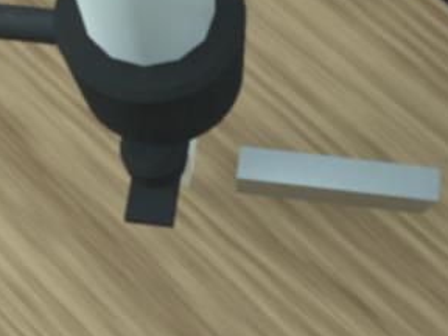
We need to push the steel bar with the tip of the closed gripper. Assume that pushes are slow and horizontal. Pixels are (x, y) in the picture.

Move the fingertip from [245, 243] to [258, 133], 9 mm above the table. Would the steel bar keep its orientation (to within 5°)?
No
